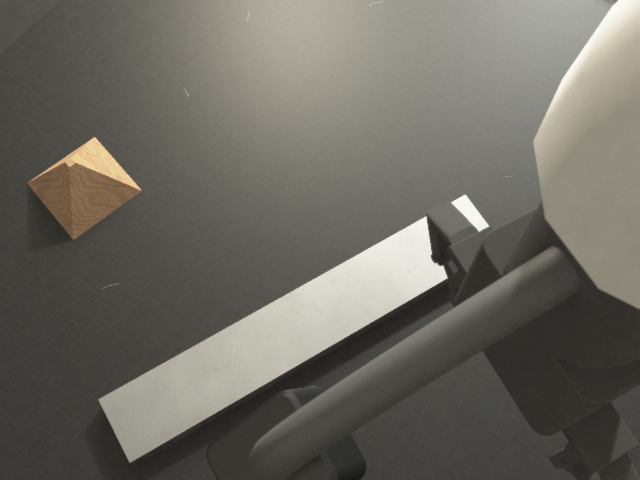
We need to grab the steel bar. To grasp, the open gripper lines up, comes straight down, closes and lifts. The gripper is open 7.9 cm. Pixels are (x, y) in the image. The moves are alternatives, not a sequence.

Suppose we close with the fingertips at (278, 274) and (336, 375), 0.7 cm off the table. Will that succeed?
Yes

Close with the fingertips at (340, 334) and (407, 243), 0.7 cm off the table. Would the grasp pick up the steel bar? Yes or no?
No

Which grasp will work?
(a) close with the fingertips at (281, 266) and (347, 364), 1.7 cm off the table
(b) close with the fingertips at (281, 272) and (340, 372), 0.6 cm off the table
(b)

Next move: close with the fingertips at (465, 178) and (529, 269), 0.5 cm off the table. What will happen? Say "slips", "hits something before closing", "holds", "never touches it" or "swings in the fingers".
never touches it

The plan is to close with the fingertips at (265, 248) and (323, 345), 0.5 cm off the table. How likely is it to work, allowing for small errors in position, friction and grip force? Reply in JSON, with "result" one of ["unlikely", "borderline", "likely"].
{"result": "unlikely"}

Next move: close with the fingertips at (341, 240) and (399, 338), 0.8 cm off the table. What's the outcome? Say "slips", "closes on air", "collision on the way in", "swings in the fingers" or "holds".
swings in the fingers
